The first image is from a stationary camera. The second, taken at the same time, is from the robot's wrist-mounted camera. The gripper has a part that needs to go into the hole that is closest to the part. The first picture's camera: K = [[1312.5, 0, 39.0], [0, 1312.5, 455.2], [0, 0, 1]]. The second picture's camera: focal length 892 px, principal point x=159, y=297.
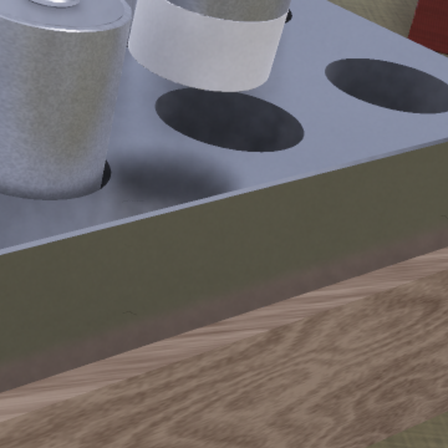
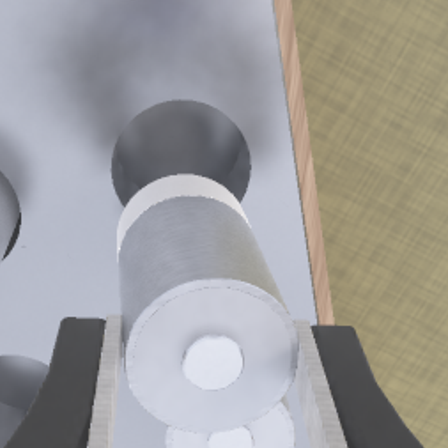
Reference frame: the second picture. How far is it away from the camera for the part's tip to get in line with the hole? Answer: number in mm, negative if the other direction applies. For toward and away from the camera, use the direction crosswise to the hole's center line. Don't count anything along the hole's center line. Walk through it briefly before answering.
The second picture: tip at x=182, y=237, hole at x=181, y=169
The first picture: tip at x=198, y=59, hole at x=229, y=118
Let g be the gap along the axis, d the offset away from the second picture's camera, and s the offset to the right in the second picture
s ≈ -0.9 mm
In the second picture it looks 13.2 mm out along the axis: 0.29 g + 0.96 d + 0.01 s = 13.2
In the first picture it looks 8.8 mm out along the axis: 0.93 g - 0.25 d - 0.26 s = 8.8
Solving: g = 11.9 mm, d = 10.2 mm
Answer: -10.2
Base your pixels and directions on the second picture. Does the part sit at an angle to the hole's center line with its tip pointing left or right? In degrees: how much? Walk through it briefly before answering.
Tip at x=182, y=237
50 mm back along its center line: x=212, y=360
If it were straight, that would be at x=192, y=360
The difference has a component of 20.1 px right
At about 6.83 px/mm, that's 20.1 / 6.83 = 2.9 mm
Its back end leans asin(2.9 / 50) = 3° that way, so its tip points left
Answer: Left, 3°
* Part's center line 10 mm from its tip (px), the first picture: x=211, y=6
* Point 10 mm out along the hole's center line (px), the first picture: x=241, y=67
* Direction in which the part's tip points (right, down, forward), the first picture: [-0.17, 0.75, 0.64]
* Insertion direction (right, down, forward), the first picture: [-0.14, 0.79, 0.60]
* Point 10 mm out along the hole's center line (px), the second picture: x=182, y=184
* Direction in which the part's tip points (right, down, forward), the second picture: [-0.07, -0.42, 0.90]
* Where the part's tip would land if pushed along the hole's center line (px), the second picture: x=180, y=216
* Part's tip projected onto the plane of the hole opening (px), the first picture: x=184, y=122
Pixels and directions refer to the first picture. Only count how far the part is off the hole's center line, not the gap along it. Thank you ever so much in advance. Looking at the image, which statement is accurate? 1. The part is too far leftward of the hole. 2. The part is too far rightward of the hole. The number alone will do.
1
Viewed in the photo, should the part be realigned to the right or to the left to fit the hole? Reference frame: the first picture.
Right
